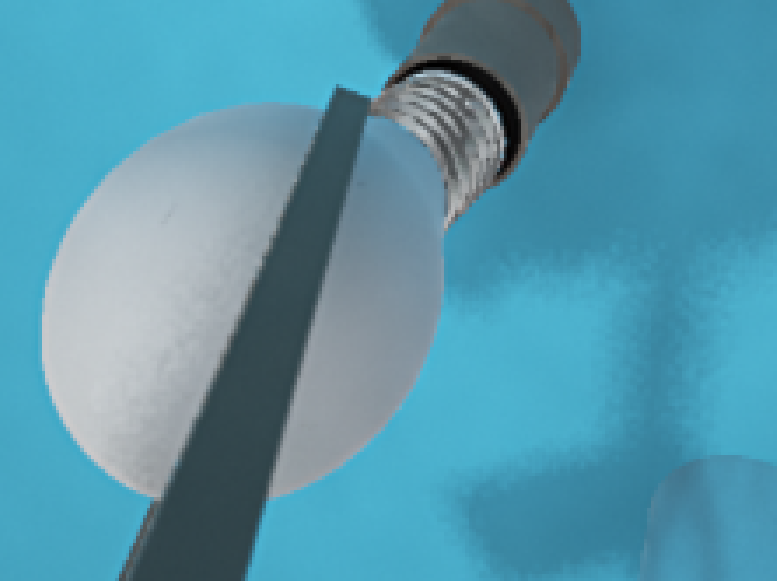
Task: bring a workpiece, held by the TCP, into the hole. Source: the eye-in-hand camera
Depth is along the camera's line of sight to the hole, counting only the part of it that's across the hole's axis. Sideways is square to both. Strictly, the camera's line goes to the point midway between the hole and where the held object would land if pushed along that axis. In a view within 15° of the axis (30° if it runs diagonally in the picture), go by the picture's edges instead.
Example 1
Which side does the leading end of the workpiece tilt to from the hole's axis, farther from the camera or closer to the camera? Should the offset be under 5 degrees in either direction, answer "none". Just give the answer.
none
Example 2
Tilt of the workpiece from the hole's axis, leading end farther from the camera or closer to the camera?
farther
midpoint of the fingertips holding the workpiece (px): [278, 258]
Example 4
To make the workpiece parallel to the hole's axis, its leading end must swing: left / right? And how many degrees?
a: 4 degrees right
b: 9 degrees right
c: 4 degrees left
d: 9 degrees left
d
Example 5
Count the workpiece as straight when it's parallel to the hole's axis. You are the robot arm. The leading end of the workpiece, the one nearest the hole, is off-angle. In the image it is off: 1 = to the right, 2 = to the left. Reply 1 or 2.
1
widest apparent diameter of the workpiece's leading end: 126 px
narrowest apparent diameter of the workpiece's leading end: 109 px
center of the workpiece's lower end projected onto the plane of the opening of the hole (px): [450, 125]
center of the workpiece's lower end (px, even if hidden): [444, 133]
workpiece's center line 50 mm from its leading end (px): [283, 267]
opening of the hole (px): [452, 124]
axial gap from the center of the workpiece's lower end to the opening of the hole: 0.0033 m
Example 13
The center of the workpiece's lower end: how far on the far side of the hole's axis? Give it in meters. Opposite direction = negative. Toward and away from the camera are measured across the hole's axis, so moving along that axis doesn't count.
0.0004
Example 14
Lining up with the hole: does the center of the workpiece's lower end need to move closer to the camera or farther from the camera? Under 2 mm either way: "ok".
ok
